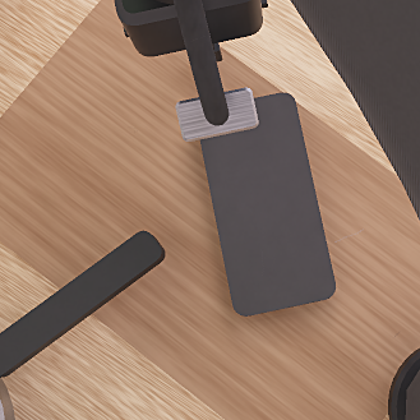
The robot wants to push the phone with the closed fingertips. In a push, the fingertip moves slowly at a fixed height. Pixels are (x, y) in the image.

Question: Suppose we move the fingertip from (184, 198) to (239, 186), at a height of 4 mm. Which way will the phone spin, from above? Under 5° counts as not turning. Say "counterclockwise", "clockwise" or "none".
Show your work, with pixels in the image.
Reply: In the image, it goes mostly right.
The center of mass is at (265, 202).
The push's line passes above the center of mass.
Pushing right, above the center of mass, turns it clockwise.
Answer: clockwise
